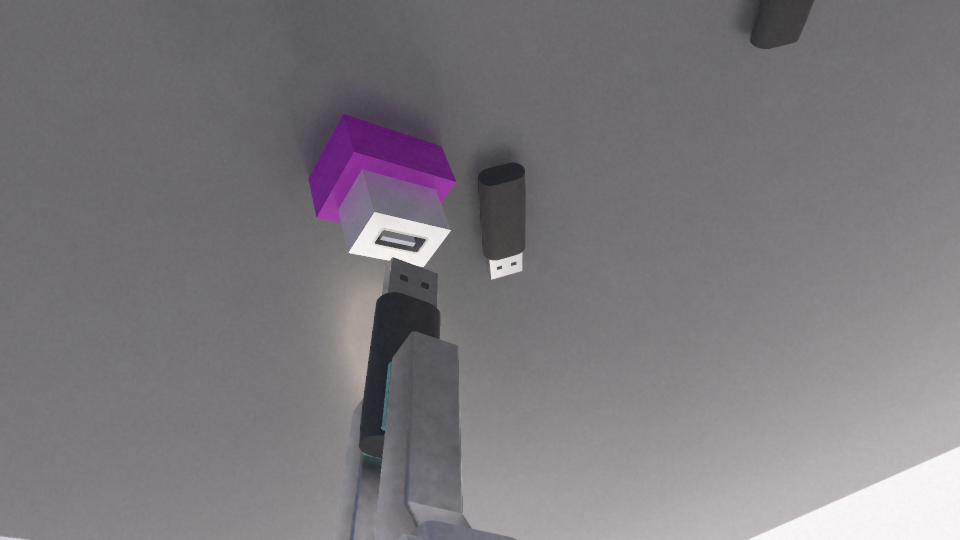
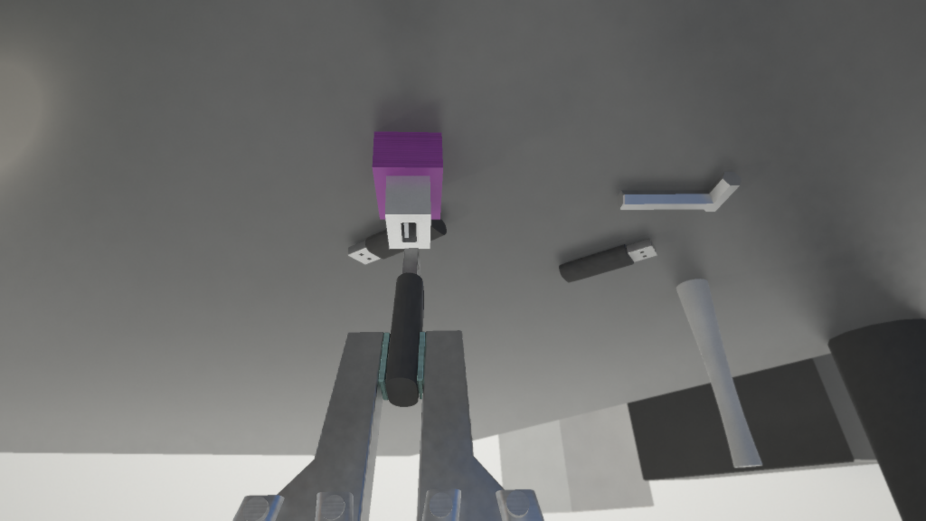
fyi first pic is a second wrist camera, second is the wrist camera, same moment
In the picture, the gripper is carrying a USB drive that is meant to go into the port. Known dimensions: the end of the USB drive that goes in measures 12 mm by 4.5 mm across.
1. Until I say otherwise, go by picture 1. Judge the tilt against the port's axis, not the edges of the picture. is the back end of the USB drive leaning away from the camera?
no
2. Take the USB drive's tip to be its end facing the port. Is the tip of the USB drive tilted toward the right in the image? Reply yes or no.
yes
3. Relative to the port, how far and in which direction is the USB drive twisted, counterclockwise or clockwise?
It's twisted 4° counterclockwise.
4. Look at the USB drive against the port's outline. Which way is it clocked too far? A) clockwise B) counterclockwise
B
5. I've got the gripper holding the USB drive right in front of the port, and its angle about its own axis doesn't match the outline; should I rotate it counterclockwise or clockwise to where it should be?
Rotate it 4° clockwise.
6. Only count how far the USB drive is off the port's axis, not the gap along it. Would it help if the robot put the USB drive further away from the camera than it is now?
Yes
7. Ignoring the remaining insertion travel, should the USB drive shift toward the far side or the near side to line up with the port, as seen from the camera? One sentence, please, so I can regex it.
It should shift toward the far side.
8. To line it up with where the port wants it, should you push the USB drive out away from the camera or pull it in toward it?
Push out
